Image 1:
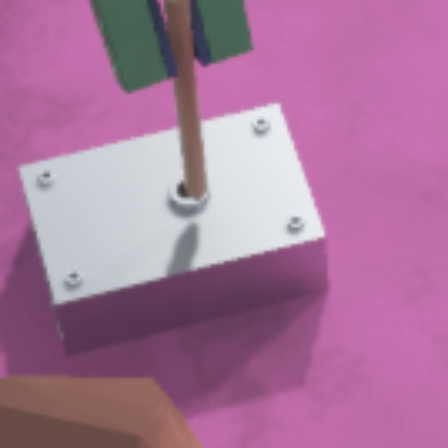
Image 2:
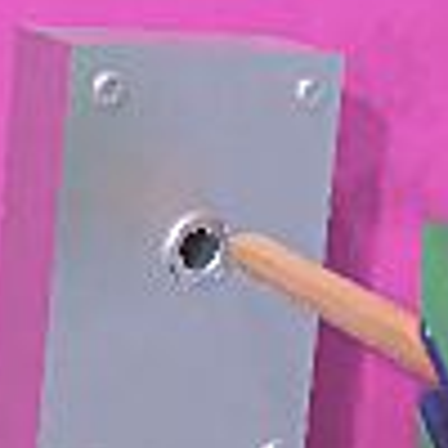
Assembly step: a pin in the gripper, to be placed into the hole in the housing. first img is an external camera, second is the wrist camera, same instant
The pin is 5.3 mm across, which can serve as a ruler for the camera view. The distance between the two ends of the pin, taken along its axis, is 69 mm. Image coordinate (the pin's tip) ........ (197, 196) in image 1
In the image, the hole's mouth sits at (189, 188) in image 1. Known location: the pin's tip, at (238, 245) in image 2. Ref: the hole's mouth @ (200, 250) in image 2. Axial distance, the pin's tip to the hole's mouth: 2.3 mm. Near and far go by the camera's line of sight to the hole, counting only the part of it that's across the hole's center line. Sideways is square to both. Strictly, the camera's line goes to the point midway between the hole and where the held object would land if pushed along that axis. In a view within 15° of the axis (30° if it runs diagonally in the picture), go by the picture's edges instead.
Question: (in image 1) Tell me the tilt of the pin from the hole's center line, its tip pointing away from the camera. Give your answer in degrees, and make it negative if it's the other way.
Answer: -1
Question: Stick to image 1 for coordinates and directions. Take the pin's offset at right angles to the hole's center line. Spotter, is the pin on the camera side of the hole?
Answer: Yes
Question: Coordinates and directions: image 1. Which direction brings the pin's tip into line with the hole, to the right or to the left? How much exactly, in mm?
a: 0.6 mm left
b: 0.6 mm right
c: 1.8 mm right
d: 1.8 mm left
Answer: d
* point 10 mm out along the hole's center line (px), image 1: (185, 162)
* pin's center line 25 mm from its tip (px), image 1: (189, 126)
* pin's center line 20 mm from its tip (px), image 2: (317, 288)
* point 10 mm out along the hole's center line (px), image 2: (236, 271)
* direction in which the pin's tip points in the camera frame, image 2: [-0.43, -0.12, 0.89]
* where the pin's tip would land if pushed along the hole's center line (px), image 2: (230, 241)
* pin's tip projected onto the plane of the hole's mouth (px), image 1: (198, 202)
